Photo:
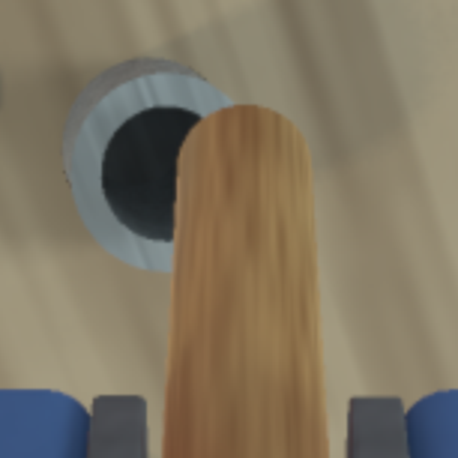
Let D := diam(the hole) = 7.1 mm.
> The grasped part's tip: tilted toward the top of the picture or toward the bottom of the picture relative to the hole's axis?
Up

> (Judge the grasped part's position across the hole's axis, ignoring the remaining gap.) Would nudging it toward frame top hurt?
Yes

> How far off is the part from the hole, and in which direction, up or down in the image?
1.0 mm up

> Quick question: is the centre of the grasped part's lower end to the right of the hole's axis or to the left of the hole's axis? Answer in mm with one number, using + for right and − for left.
+3.4

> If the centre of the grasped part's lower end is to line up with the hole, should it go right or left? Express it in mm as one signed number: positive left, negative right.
+3.4

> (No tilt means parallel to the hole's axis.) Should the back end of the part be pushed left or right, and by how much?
Right, 7.1°
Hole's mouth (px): (166, 174)
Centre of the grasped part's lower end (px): (244, 169)
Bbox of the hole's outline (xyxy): [101, 105, 231, 241]
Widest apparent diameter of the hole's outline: 136 px
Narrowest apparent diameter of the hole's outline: 129 px
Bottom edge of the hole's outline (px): (167, 241)

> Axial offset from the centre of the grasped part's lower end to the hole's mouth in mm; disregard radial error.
Unclear when looking along the axis: about 0 to 10 mm. A look from the side would settle it.
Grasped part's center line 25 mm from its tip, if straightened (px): (333, 255)
